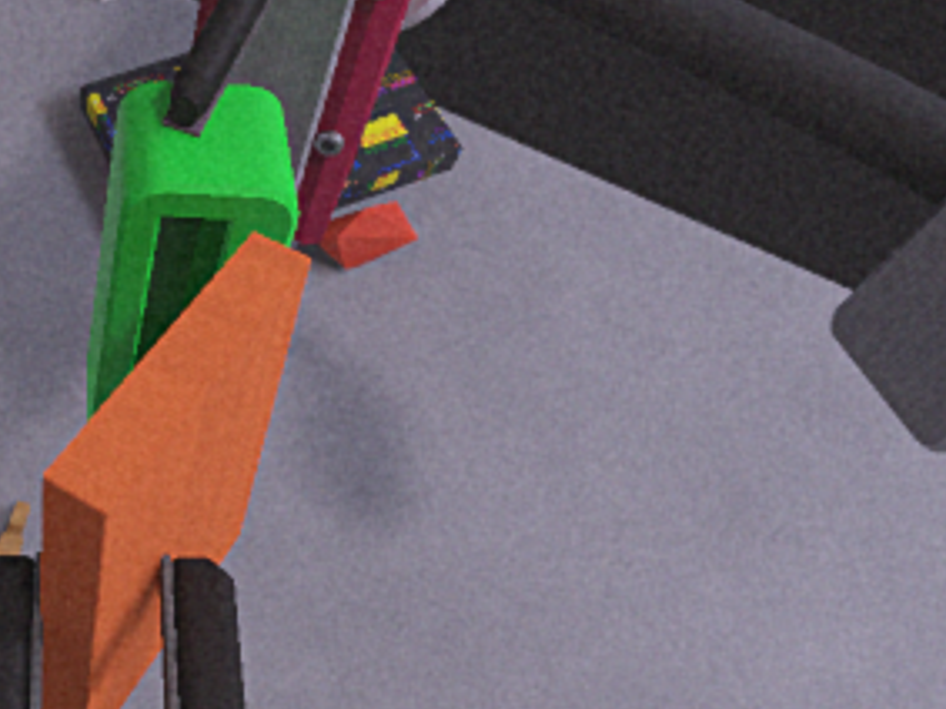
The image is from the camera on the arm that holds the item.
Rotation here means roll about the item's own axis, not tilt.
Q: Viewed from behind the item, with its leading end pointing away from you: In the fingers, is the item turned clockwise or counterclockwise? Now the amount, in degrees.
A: clockwise, 2°
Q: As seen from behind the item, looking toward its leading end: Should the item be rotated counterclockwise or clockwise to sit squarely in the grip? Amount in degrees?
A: counterclockwise, 2°
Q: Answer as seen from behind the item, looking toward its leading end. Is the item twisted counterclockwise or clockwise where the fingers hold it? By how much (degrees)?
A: clockwise, 2°
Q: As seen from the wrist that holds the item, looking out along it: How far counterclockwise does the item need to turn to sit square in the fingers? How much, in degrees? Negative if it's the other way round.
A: 2
